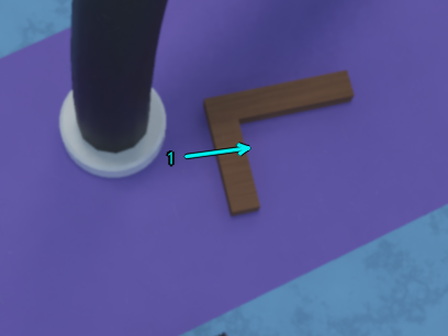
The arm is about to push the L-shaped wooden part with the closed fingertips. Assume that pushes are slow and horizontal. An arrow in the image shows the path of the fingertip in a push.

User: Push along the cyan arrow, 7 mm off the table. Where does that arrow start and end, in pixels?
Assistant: From (186, 156) to (248, 148)

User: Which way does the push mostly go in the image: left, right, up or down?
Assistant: right

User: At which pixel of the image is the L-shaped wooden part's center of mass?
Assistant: (261, 125)

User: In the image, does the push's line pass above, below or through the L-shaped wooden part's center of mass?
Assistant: Below it

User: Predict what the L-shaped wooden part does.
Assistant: It slides, and turns counterclockwise by about 15° (seen from above).
